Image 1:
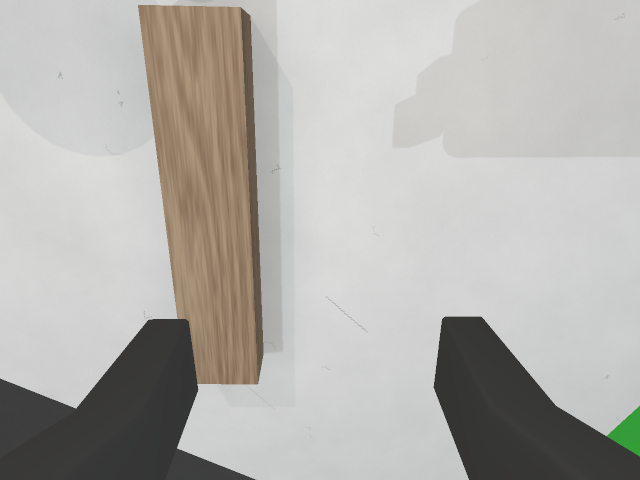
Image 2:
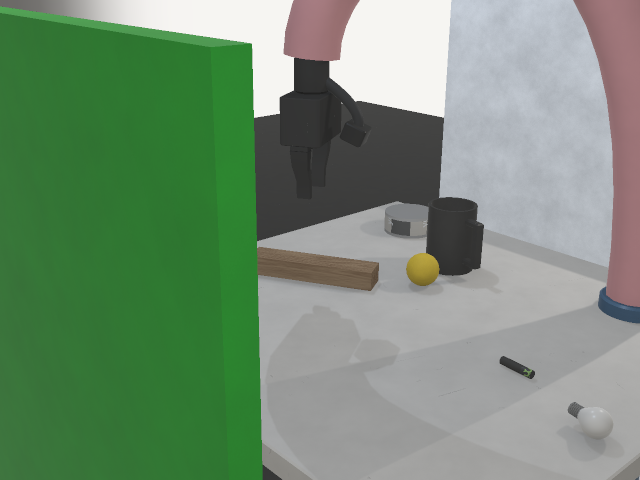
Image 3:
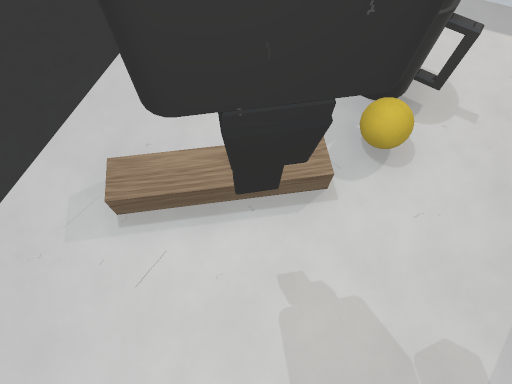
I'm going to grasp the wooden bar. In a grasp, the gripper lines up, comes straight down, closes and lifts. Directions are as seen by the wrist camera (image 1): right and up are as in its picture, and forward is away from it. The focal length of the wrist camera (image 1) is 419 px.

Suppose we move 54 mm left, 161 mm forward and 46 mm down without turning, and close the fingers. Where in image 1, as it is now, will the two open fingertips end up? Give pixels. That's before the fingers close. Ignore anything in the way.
[185, 358] and [271, 357]

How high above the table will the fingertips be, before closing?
16 mm

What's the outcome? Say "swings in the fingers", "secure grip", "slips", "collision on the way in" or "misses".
secure grip

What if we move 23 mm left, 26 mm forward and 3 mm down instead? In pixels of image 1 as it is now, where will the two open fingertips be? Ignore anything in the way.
[135, 342] and [324, 341]

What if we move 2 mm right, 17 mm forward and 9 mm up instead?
[221, 302] and [424, 300]

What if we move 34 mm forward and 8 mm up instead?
[229, 296] and [404, 294]

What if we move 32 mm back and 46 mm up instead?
[120, 75] and [505, 74]
